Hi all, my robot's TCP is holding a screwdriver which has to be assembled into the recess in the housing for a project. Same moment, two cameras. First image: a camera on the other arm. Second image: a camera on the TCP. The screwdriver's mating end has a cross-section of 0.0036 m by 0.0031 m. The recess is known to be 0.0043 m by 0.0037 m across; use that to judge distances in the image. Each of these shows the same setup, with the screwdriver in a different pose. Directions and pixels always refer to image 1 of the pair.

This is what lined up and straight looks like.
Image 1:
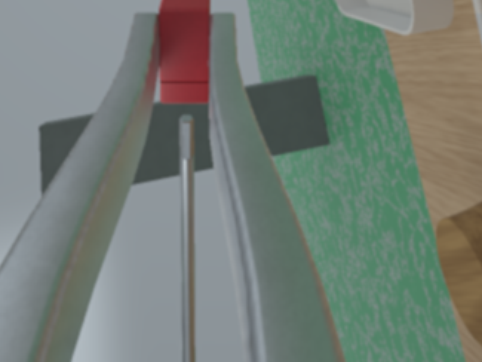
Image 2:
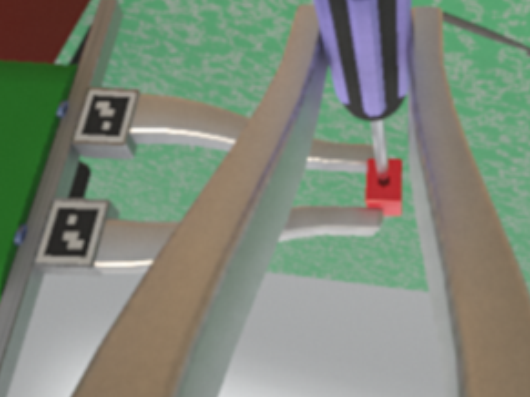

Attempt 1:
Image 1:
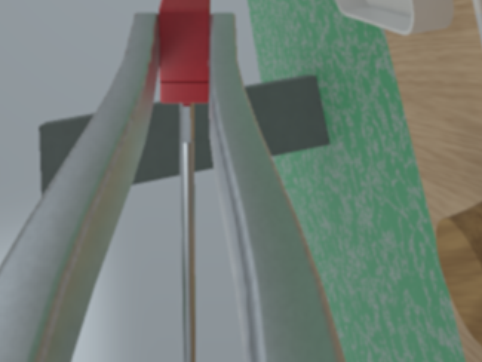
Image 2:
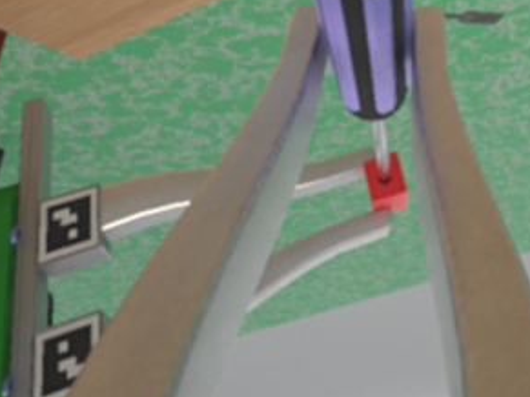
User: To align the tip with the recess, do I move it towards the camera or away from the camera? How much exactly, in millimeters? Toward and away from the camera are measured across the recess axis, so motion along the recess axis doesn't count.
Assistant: Towards, 0.1 mm
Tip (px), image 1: [186, 102]
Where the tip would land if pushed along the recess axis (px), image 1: [186, 89]

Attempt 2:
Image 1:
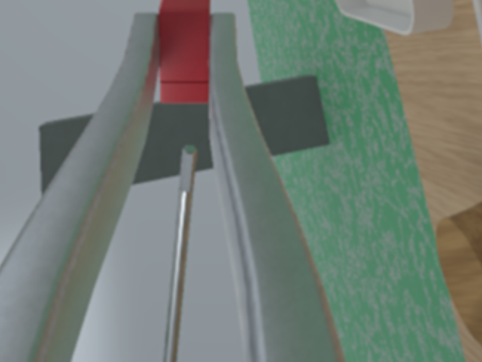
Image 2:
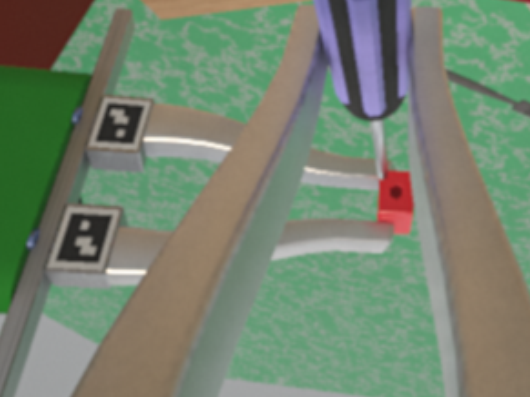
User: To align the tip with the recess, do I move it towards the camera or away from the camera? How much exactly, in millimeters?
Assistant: Away, 4.7 mm
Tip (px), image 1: [190, 149]
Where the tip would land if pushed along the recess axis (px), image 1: [189, 101]

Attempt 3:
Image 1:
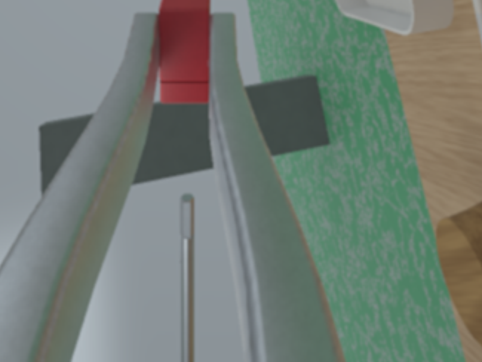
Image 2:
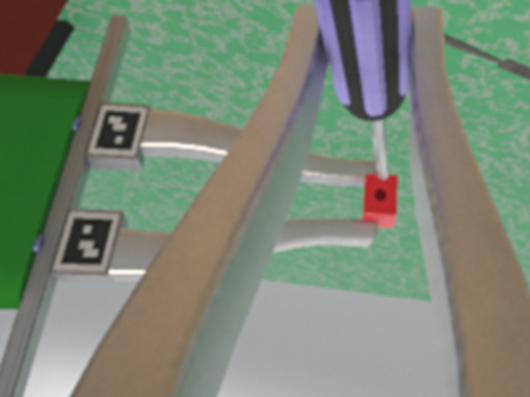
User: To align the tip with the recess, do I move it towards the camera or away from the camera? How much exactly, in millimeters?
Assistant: 0.0 mm
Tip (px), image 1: [187, 197]
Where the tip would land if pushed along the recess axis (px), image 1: [186, 89]

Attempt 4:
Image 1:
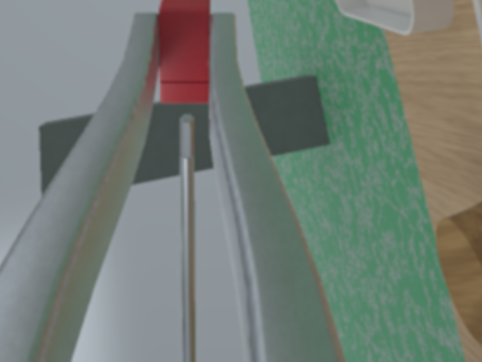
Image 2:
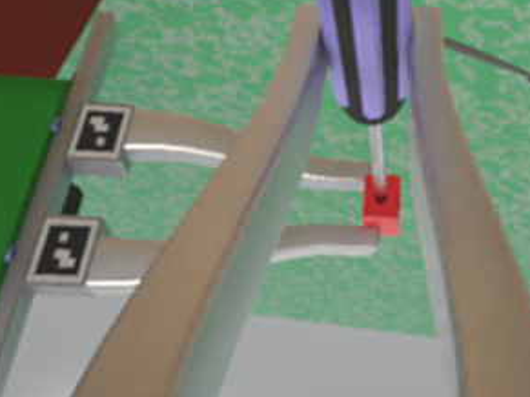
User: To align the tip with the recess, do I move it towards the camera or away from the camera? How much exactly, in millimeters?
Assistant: Towards, 0.1 mm
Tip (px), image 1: [186, 117]
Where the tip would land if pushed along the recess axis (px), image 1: [186, 89]
